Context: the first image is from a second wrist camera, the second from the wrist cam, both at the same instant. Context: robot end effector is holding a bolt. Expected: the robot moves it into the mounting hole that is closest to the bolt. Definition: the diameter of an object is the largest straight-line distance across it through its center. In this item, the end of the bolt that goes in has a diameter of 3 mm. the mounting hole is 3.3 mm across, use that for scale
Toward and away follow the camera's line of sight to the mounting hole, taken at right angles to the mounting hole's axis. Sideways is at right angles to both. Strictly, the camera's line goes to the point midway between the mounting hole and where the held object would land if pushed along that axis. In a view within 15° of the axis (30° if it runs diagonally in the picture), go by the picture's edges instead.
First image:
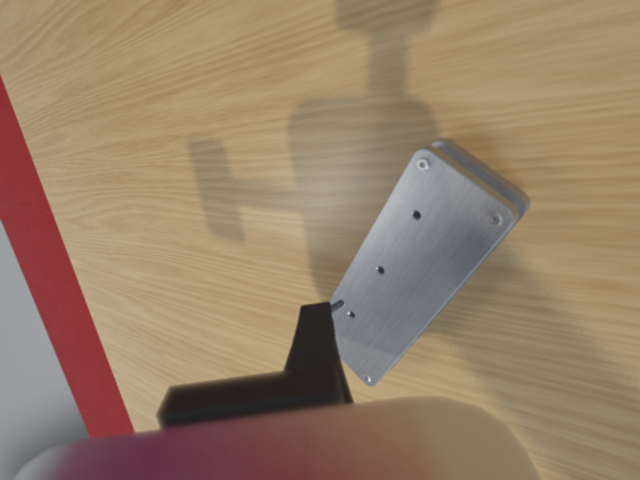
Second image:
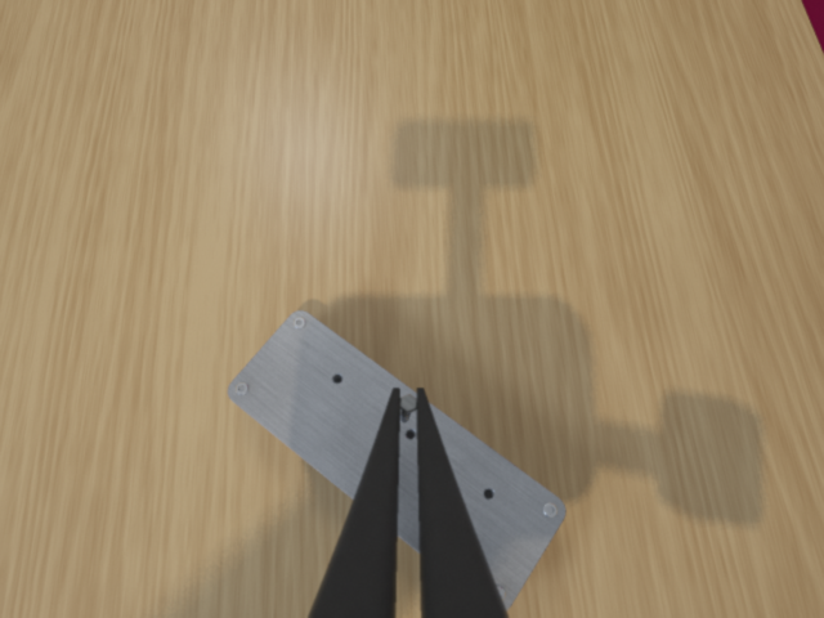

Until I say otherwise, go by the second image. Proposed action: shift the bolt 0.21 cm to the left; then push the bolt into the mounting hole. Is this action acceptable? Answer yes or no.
No. That move goes the wrong way. Tilt the bolt's back end 4° to the left, pivoting on its tip. Shift the bolt 0.21 cm to the right. Then slide it straight in.
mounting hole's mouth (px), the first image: (380, 270)
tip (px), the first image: (342, 302)
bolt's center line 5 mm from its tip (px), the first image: (333, 307)
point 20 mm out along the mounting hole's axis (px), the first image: (353, 290)
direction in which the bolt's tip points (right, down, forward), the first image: [0.67, -0.27, 0.69]
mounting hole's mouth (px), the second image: (410, 434)
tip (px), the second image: (404, 418)
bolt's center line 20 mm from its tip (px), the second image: (408, 403)
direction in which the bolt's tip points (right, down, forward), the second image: [-0.07, 0.40, 0.91]
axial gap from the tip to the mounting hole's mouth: 2.72 cm
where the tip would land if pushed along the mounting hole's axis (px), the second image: (404, 433)
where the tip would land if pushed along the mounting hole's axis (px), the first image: (380, 274)
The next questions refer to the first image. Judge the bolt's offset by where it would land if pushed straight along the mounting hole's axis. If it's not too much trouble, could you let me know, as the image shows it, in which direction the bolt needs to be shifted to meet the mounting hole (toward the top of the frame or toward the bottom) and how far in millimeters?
Toward the top of the frame, 1.4 mm
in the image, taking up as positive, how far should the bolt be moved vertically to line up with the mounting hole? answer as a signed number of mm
+1.4 mm
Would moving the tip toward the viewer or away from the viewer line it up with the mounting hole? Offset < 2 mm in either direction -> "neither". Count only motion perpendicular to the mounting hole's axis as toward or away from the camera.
neither
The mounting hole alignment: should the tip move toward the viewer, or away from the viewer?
toward
